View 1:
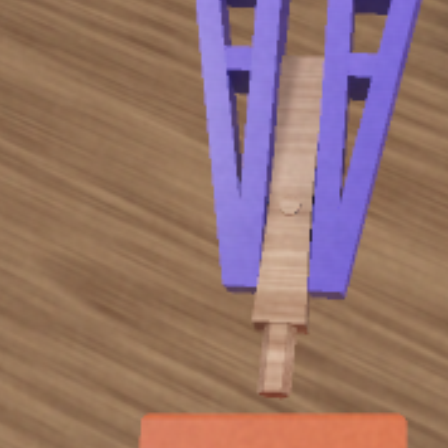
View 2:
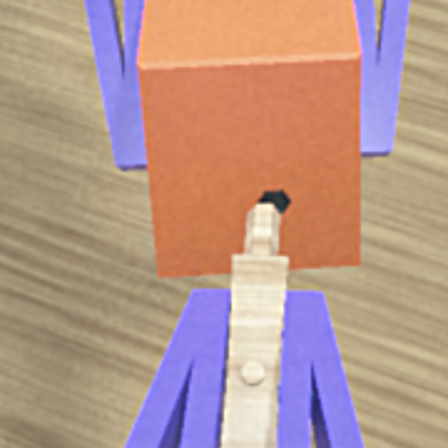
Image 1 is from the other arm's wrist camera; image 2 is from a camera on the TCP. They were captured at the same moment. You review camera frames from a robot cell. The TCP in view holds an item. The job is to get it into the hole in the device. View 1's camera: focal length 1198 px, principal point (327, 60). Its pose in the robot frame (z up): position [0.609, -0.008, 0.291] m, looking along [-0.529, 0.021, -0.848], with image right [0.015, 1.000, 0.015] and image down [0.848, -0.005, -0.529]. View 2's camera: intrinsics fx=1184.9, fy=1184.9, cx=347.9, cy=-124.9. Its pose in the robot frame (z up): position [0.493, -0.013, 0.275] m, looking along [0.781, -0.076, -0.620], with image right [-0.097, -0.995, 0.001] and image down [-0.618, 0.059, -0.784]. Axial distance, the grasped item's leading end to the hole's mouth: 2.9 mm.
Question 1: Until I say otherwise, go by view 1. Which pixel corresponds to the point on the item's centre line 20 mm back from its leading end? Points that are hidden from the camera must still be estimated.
(291, 214)
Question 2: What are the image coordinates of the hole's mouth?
(262, 424)
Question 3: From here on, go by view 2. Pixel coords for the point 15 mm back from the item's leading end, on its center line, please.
(255, 335)
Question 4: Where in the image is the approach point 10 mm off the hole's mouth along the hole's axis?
(277, 268)
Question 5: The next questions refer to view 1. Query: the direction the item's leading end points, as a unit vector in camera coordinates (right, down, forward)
[-0.08, 0.88, -0.48]
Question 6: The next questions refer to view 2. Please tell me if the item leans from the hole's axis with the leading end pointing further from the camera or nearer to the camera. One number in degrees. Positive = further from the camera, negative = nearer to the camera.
-9
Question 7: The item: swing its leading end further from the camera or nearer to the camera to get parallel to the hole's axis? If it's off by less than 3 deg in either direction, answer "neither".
further
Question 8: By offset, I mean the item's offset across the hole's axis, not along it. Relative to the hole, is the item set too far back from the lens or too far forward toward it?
Too far forward toward the lens, 1.1 mm.
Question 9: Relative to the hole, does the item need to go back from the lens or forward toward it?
Back from the lens, 1.1 mm.
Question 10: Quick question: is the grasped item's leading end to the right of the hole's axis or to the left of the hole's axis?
left
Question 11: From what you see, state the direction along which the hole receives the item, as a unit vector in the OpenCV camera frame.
[-0.08, -0.44, 0.89]
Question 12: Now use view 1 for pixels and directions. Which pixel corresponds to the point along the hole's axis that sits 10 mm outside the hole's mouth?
(264, 327)
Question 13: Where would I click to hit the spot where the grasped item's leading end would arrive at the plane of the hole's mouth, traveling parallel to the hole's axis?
(273, 424)
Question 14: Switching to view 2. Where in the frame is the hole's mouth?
(274, 202)
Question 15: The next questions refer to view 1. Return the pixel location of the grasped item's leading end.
(273, 394)
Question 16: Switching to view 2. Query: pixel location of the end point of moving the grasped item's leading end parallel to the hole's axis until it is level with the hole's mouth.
(263, 194)
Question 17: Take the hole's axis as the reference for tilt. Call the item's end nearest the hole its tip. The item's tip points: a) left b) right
b
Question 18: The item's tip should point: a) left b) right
a
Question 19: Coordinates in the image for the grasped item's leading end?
(263, 213)
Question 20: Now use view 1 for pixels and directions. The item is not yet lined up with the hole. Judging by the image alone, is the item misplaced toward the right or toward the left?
Toward the right
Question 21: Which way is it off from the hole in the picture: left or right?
Right
